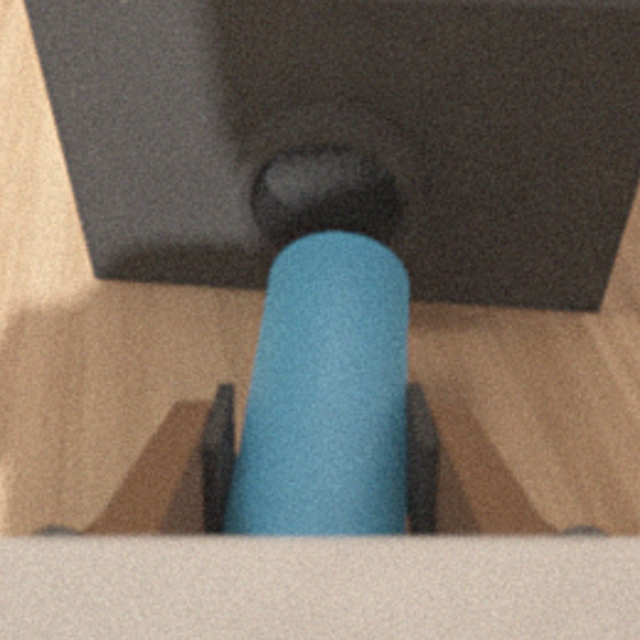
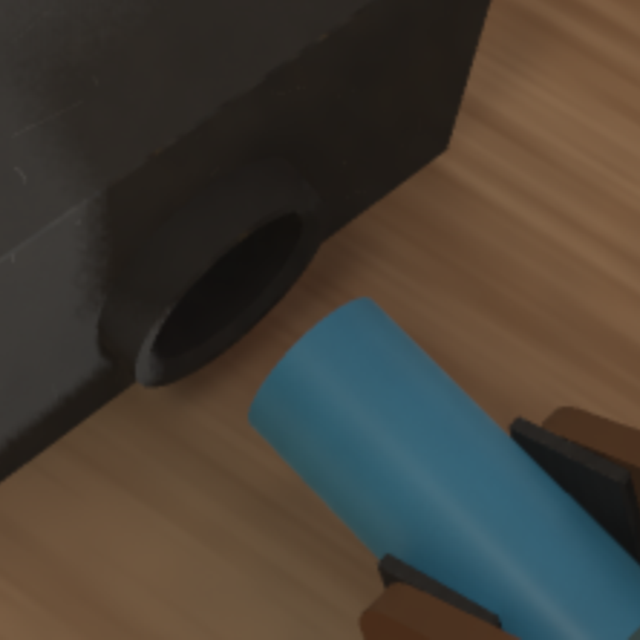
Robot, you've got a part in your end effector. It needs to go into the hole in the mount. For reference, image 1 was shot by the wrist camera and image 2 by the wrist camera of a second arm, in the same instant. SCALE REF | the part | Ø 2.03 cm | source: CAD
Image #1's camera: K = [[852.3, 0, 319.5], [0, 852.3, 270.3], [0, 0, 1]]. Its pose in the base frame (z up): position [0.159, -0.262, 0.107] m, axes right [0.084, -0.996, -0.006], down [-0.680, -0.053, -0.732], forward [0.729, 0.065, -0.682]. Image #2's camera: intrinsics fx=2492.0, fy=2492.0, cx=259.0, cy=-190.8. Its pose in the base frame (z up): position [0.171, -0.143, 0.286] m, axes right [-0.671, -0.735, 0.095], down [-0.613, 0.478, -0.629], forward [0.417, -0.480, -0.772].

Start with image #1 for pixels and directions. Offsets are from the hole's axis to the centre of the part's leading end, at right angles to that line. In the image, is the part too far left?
No

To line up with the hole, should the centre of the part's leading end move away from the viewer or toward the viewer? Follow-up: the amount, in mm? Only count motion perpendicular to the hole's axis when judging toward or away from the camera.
4.3 mm toward

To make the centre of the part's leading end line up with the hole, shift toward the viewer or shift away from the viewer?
toward
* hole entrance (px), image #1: (324, 213)
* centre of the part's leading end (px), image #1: (338, 285)
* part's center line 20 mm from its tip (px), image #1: (328, 392)
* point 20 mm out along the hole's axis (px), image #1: (309, 307)
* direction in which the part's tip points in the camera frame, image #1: [0.08, -0.67, 0.74]
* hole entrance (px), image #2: (234, 293)
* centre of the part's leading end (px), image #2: (311, 362)
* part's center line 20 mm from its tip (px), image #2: (431, 484)
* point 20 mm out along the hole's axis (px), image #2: (349, 417)
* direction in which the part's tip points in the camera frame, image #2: [-0.67, -0.60, 0.42]
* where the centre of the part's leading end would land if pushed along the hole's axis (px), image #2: (251, 297)
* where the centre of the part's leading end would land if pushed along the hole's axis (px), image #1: (344, 238)

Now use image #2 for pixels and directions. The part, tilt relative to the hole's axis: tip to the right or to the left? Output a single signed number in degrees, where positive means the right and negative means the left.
-1.4

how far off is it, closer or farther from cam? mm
farther, 5.5 mm
